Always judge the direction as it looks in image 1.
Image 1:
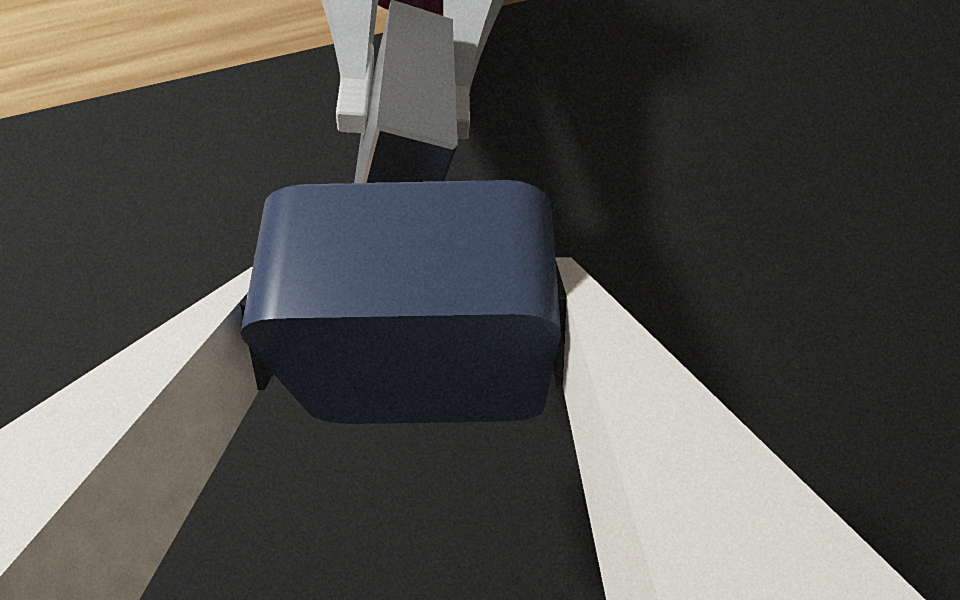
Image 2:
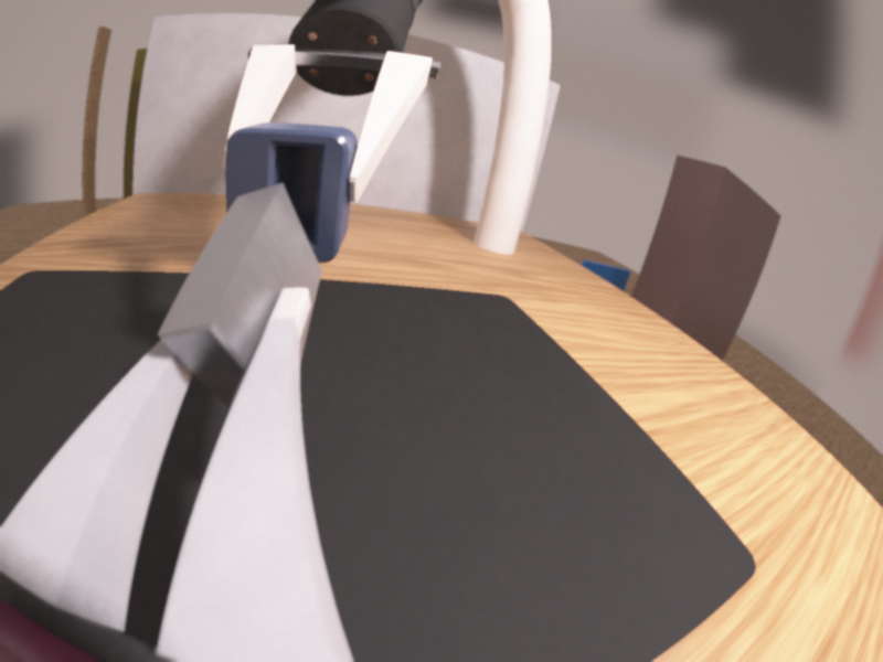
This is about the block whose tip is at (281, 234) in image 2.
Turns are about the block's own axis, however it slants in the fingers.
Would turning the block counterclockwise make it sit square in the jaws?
yes
